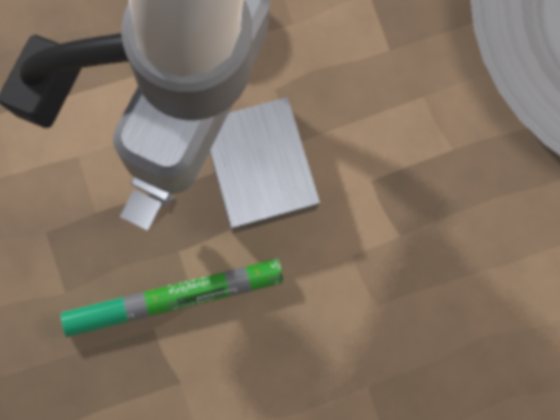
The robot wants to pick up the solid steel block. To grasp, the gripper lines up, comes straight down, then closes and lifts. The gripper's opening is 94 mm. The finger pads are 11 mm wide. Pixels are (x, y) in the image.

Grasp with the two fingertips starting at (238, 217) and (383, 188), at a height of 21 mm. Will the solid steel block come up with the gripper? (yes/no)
no
